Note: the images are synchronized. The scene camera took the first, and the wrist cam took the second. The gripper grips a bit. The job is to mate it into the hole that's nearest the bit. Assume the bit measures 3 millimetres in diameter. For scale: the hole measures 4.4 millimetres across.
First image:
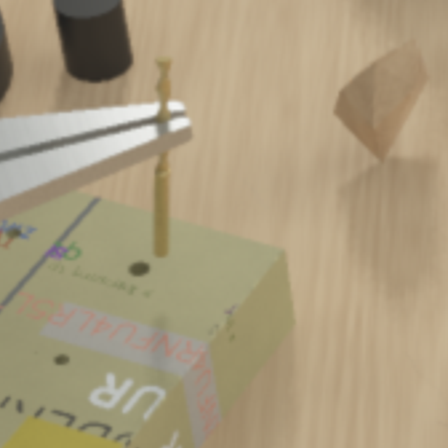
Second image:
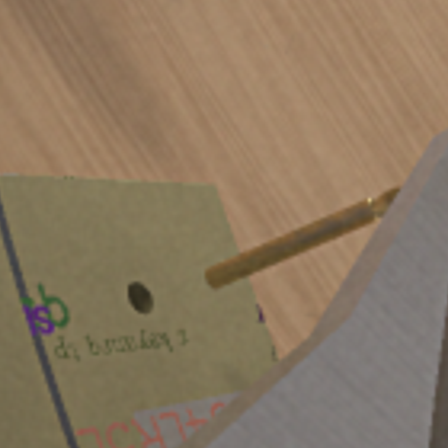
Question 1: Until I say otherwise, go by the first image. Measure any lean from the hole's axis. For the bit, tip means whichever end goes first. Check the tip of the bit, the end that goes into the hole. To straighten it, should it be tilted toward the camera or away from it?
Toward the camera
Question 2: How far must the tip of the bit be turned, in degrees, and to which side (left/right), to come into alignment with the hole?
7.0 degrees, right
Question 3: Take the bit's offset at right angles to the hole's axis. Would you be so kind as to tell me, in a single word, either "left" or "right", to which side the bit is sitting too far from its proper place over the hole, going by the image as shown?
right
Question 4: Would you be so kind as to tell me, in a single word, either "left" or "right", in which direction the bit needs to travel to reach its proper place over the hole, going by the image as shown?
left
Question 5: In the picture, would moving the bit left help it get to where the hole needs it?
Yes
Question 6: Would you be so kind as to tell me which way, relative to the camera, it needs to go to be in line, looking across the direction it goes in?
Away from the camera
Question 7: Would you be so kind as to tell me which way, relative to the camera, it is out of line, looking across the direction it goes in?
Toward the camera
